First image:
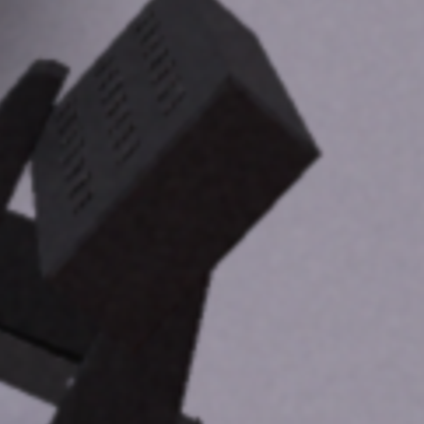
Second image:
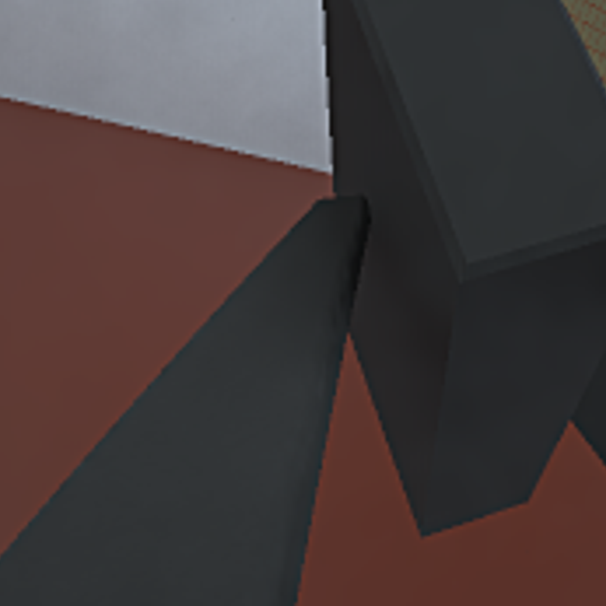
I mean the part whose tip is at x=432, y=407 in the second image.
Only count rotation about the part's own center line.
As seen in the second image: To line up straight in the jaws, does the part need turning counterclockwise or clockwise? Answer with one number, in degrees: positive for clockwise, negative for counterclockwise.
18
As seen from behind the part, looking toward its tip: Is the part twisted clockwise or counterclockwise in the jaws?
Counterclockwise
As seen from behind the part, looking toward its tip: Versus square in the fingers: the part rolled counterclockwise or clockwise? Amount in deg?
18 degrees counterclockwise
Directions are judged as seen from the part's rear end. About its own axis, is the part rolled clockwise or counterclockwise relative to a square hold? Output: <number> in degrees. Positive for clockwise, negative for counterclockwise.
-18
